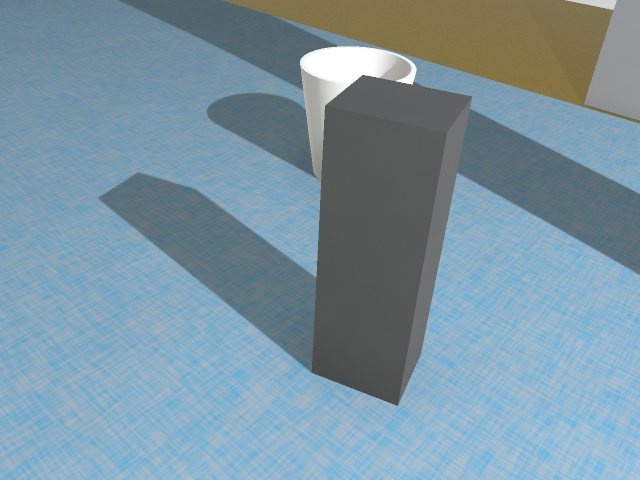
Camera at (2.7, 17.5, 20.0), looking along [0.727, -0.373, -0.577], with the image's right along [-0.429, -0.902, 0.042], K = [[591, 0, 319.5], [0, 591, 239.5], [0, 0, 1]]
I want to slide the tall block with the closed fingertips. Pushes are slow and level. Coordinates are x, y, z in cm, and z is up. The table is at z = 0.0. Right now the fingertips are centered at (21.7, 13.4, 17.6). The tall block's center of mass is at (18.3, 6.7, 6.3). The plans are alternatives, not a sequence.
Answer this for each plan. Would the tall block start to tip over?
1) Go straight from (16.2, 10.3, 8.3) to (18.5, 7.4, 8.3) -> Yes.
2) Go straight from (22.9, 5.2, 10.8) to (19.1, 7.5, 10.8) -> Yes.
